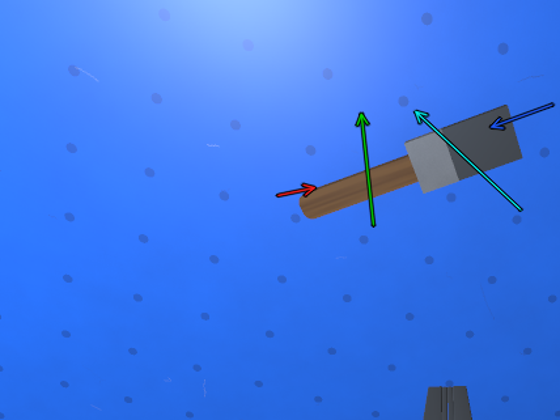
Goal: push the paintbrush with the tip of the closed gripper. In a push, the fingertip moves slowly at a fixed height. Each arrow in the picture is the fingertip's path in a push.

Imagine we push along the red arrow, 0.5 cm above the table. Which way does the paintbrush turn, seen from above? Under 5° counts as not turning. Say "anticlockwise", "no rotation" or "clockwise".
no rotation
